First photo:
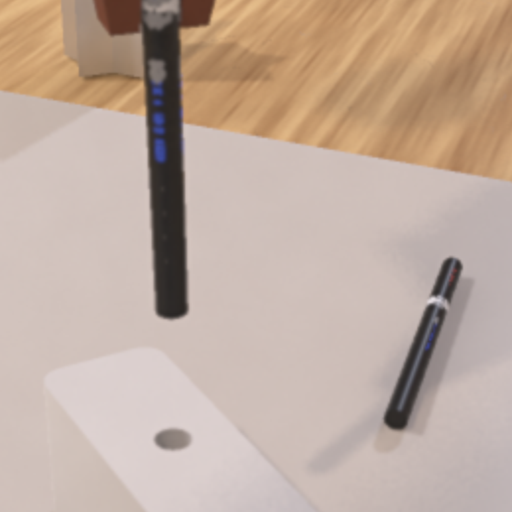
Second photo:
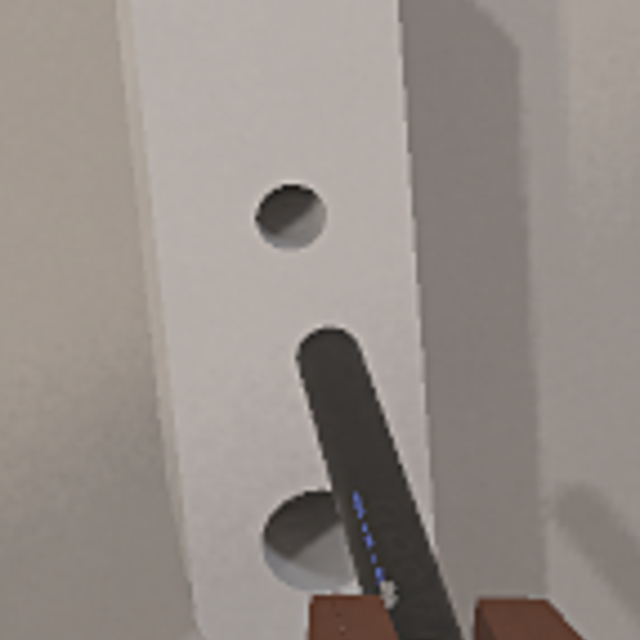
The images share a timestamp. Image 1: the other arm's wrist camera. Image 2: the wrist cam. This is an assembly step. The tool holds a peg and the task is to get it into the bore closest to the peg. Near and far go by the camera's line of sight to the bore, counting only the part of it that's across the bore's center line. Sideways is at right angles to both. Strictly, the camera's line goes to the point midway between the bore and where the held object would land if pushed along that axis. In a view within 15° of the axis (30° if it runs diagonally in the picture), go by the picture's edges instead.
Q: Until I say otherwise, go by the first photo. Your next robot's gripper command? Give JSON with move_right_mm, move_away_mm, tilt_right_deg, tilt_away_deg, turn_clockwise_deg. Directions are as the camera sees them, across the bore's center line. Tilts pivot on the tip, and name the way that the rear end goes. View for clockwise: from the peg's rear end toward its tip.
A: {"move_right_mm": -0.1, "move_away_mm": 2.5, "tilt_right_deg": 1, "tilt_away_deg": 2, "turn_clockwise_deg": 0}
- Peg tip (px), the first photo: (171, 310)
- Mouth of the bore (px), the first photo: (173, 439)
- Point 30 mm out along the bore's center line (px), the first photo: (170, 264)
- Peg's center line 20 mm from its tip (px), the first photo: (166, 181)
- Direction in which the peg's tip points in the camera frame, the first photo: [-0.02, 0.79, 0.62]
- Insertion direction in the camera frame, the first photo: [-0.03, 0.81, 0.58]
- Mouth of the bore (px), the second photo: (291, 217)
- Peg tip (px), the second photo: (328, 356)
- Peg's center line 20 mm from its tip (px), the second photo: (370, 487)
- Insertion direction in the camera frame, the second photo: [0.06, -0.29, 0.96]
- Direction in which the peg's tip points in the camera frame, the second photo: [0.10, -0.32, 0.94]
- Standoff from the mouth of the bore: 24.1 mm
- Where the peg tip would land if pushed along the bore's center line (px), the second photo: (281, 244)
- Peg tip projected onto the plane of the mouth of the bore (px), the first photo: (174, 448)
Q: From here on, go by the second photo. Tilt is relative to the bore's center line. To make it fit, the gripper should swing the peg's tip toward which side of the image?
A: Left
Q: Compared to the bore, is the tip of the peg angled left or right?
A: Right.
